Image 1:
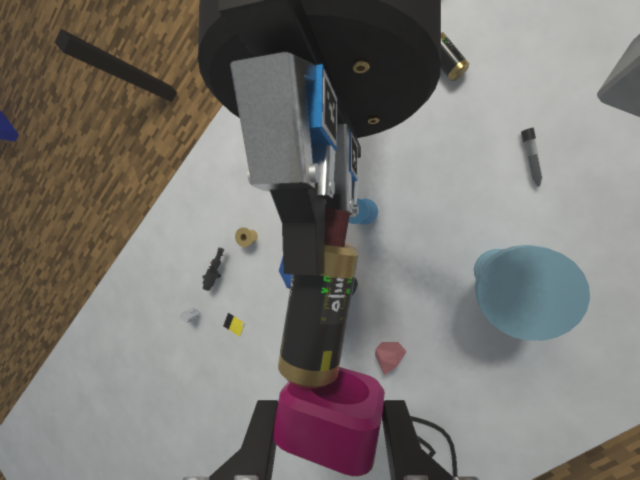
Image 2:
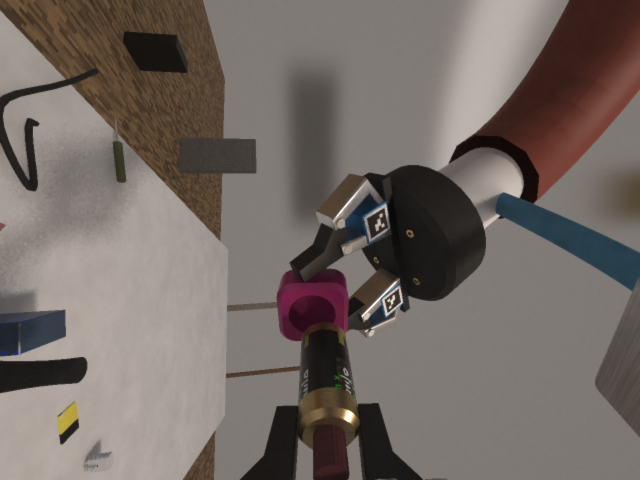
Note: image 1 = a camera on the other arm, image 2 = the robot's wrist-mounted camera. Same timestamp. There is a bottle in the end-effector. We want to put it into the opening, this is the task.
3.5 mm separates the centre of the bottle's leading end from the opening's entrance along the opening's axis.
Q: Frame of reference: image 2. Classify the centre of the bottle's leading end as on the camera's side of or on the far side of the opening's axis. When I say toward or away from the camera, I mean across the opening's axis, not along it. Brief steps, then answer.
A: Image 2: leading end at [323, 337], opening at [312, 315]
Image 1: leading end at [307, 373], opening at [338, 385]
Let g be the gap along the axis, d the offset away from image 2's camera, and s the offset to the right in image 2
s ≈ 5.9 mm
In image 2 it looks 10.3 mm out along the axis: 0.61 g + 0.79 d - 0.03 s = 10.3
In image 1 it looks 1.4 mm out along the axis: 0.89 g + 0.09 d - 0.45 s = 1.4
Solving: g = 3.5 mm, d = 10.6 mm
Answer: Far side
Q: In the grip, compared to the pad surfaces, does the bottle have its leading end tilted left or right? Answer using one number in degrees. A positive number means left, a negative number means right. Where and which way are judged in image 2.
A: +2
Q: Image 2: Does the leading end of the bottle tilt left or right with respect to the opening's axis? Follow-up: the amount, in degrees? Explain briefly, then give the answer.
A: Leading end at [323, 337]
50 mm back along its center line: [329, 444]
If it were straight, that would be at [323, 446]
The difference has a component of 5.8 px right
At about 3.07 px/mm, that's 5.8 / 3.07 = 1.9 mm
Its tail end leans asin(1.9 / 50) = 2° that way, so its leading end points left
Answer: Left, 2°
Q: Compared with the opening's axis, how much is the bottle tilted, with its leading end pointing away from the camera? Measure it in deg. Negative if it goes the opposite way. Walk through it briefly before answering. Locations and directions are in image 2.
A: Leading end at [323, 337]
50 mm back along its center line: [329, 444]
If it were straight, that would be at [323, 446]
The difference has a component of 1.5 px towards the camera
At about 1.98 px/mm, that's 1.5 / 1.98 = 0.8 mm
Its tail end leans asin(0.8 / 50) = 1° that way, so its leading end points away from the camera
Answer: +1
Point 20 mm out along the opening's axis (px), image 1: [347, 331]
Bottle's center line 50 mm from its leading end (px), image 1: [330, 236]
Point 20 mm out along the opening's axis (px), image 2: [310, 345]
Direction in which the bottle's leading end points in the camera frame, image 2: [-0.06, -0.37, 0.93]
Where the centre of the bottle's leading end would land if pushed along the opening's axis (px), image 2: [323, 332]
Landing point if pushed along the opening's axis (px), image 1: [305, 383]
